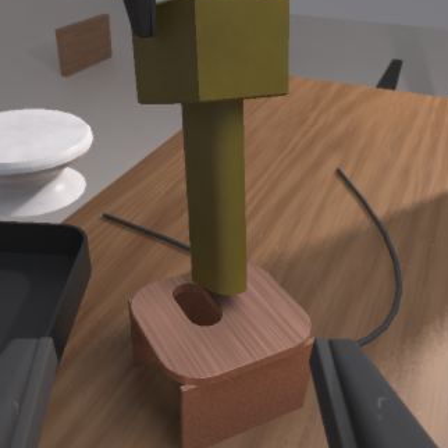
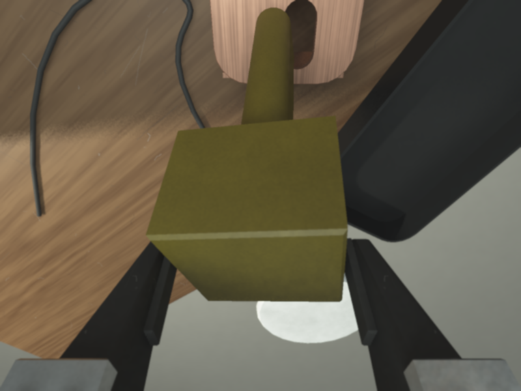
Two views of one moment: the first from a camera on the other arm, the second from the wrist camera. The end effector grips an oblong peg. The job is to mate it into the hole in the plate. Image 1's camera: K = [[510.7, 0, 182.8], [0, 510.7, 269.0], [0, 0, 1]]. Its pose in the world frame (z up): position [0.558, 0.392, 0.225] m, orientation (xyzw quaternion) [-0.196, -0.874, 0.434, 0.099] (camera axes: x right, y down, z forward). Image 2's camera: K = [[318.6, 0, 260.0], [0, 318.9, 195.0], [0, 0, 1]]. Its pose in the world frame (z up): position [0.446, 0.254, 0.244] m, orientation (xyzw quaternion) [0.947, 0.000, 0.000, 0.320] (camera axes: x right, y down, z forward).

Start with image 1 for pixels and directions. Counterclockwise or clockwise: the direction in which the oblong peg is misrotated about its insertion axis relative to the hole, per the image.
counterclockwise
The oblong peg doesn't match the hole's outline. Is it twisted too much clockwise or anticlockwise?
anticlockwise
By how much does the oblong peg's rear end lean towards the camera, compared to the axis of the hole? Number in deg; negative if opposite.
-17
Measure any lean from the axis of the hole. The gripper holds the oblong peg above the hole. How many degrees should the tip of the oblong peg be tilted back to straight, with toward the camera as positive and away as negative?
-17°
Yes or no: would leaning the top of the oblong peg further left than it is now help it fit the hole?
no
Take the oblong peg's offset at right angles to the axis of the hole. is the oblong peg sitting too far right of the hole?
yes
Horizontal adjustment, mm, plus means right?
-10.7 mm
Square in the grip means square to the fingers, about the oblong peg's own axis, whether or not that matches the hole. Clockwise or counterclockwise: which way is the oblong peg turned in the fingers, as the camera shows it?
counterclockwise
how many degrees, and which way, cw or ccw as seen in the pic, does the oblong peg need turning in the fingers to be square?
10° cw
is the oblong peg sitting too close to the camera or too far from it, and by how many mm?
too far from the camera, 7.4 mm
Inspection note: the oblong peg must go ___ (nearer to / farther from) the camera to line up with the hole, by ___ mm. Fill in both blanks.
Nearer to, 7.4 mm
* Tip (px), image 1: (218, 283)
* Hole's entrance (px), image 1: (196, 303)
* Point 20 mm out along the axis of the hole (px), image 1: (197, 272)
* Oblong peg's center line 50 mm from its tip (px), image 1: (214, 185)
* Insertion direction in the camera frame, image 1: [0.00, 0.80, 0.60]
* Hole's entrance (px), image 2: (299, 36)
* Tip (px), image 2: (275, 42)
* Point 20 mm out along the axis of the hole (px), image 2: (303, 44)
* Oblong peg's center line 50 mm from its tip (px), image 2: (271, 103)
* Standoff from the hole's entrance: 7.8 mm
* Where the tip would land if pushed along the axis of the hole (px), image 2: (275, 38)
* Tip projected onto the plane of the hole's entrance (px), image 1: (218, 295)
